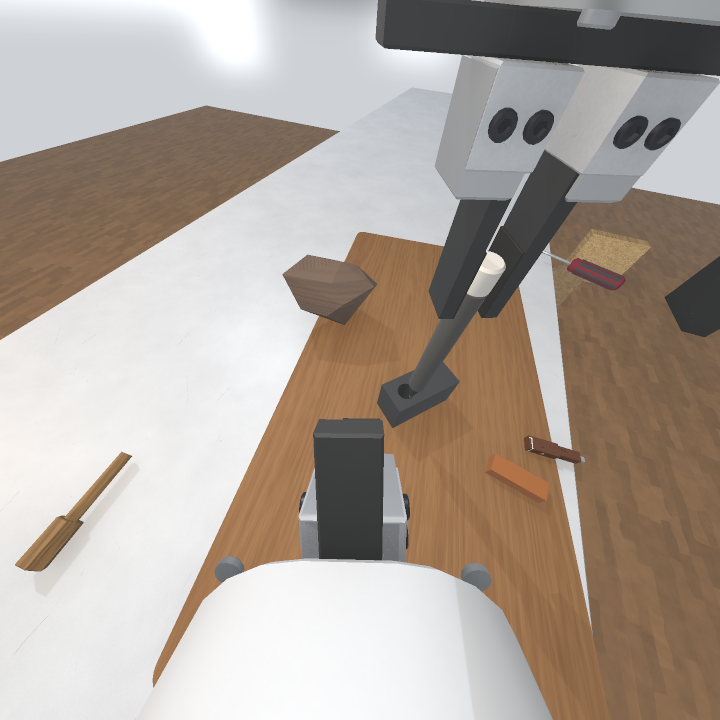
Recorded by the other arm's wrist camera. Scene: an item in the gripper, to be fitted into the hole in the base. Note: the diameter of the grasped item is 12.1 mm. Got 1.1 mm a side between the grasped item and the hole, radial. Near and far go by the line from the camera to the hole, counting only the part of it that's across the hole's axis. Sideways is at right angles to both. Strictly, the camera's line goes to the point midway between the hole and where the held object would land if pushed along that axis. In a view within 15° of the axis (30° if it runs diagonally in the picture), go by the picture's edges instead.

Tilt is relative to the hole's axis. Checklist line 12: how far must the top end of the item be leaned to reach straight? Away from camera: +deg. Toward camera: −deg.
4°

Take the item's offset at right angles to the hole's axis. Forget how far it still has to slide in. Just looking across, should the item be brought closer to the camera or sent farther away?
farther away

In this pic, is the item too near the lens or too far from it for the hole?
Too near

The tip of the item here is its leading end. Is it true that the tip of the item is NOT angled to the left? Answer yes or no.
no

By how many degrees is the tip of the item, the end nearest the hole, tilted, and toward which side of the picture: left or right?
2° to the left

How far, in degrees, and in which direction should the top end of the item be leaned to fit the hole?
2° to the left

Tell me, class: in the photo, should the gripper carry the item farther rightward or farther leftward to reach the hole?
It should carry it farther leftward.
